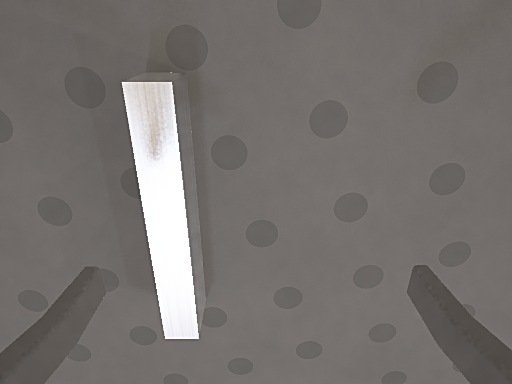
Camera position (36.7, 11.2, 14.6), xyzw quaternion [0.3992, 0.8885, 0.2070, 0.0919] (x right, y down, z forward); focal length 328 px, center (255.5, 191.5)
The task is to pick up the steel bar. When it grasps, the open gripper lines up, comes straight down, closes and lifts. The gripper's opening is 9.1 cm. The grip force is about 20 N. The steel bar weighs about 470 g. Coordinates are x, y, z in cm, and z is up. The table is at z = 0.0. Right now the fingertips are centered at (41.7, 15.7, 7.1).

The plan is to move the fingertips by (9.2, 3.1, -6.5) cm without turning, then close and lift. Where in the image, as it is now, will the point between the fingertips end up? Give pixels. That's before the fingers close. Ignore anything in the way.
(191, 322)

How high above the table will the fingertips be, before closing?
0.5 cm

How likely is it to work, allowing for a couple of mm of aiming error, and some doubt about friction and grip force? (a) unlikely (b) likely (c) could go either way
a

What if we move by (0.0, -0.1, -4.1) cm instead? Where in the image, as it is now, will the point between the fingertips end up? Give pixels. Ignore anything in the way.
(253, 210)

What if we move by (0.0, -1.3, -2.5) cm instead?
(227, 212)
